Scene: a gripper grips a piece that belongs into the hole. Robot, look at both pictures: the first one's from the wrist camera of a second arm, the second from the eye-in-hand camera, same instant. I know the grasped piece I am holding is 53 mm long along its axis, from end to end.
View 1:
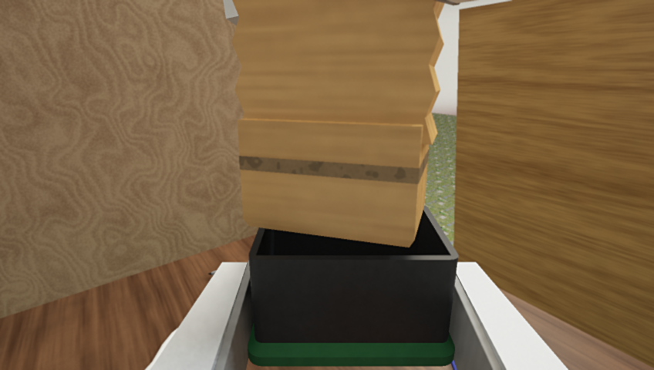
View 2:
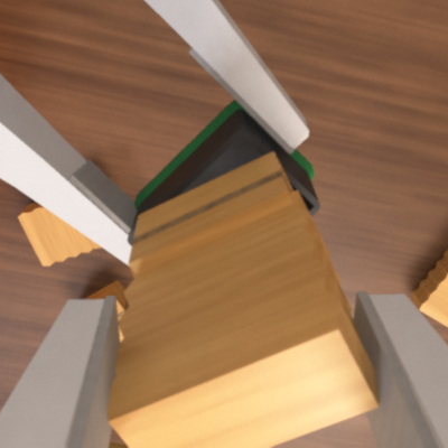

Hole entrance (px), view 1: (349, 227)
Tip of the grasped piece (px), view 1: (338, 218)
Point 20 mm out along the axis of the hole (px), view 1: (352, 130)
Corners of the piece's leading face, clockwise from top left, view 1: (248, 226), (289, 198), (420, 212), (409, 247)
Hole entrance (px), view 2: (221, 223)
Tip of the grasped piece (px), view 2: (225, 218)
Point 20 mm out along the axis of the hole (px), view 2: (220, 270)
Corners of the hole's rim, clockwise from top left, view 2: (132, 239), (241, 135), (314, 206), (204, 301)
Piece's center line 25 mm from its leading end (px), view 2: (231, 286)
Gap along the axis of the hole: 2.5 mm
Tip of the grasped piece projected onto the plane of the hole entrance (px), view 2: (225, 213)
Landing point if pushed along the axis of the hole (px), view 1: (338, 230)

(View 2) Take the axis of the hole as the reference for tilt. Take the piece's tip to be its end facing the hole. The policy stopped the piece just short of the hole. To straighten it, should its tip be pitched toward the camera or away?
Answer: Its tip should be pitched away from the camera.

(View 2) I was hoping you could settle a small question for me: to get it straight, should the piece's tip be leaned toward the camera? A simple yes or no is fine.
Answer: No

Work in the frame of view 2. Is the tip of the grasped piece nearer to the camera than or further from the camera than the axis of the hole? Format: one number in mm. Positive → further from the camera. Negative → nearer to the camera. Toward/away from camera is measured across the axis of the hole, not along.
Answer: -2.5

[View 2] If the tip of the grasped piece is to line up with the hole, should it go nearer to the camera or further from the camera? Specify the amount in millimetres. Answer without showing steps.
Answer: Further, 2.5 mm

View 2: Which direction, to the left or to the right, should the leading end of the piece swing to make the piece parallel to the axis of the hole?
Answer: Right

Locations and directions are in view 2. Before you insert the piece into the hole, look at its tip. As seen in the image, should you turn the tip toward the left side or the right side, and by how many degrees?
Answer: The right side, 3 degrees

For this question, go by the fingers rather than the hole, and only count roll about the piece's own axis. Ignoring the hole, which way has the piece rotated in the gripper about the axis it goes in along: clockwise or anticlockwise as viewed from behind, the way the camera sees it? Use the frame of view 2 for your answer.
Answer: anticlockwise

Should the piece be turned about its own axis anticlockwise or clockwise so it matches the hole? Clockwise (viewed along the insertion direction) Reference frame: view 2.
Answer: Anticlockwise

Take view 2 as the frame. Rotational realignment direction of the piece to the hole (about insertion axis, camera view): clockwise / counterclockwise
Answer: counterclockwise

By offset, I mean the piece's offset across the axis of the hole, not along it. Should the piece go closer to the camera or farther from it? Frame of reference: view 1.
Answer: Farther

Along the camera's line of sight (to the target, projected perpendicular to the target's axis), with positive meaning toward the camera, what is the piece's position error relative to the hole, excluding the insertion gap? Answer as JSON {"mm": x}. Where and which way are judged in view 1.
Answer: {"mm": 1.3}

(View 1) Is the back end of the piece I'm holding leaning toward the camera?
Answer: No.
